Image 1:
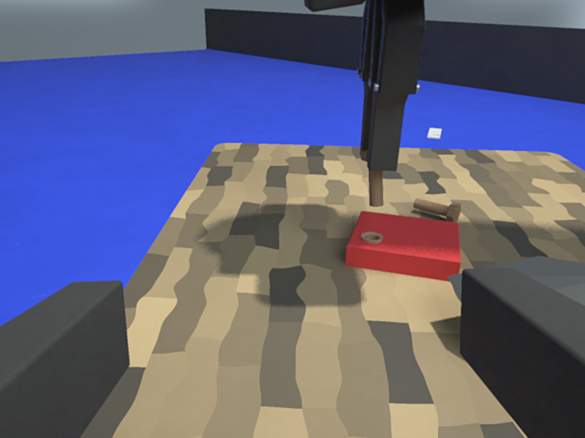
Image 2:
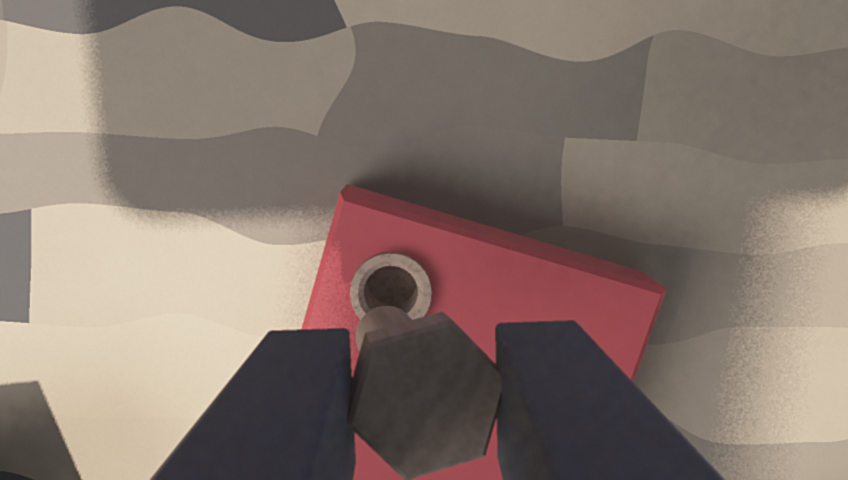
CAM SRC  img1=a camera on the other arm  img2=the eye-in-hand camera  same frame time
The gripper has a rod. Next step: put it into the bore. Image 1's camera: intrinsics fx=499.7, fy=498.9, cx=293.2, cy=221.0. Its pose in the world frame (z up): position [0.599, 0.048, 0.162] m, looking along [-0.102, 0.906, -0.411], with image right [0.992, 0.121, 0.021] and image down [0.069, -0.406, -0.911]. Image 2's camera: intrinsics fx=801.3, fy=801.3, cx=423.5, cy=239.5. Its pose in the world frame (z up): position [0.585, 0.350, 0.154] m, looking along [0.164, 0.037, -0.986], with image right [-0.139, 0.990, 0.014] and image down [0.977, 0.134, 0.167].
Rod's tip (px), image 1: [376, 205]
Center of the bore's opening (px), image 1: [371, 236]
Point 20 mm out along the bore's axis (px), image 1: [374, 208]
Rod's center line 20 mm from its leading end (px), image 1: [375, 174]
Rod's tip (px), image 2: [385, 335]
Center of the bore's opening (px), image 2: [390, 293]
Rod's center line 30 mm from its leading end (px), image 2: [420, 388]
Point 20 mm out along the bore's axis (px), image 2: [387, 324]
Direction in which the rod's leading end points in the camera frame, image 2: [-0.18, -0.08, 0.98]
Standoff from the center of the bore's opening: 22.5 mm
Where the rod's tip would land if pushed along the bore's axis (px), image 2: [390, 299]
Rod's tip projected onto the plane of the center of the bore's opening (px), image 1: [373, 236]
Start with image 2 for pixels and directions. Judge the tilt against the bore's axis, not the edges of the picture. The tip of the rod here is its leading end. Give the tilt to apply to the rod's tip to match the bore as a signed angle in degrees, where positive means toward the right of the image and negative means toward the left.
+9.3°
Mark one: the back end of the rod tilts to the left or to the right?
right
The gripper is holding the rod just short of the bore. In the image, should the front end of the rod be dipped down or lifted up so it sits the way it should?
up
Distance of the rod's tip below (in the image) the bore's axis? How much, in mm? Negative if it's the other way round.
1.0
